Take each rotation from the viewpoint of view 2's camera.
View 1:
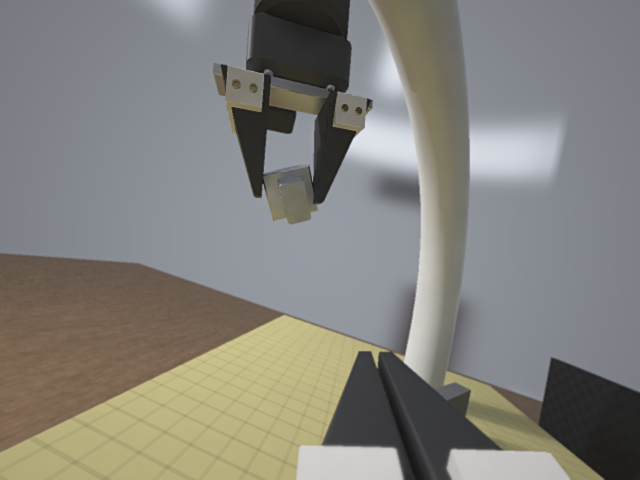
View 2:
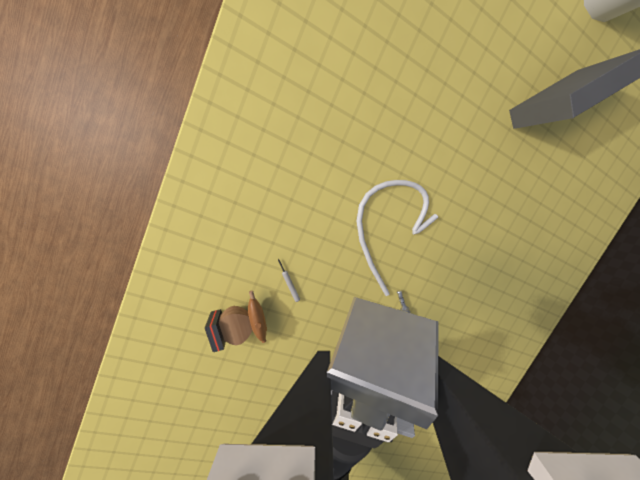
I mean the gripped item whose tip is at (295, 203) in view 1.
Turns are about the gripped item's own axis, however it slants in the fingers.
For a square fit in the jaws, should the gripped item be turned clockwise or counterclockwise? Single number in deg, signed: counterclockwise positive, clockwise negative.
19.8
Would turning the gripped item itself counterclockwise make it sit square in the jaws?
yes
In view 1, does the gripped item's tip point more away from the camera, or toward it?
toward
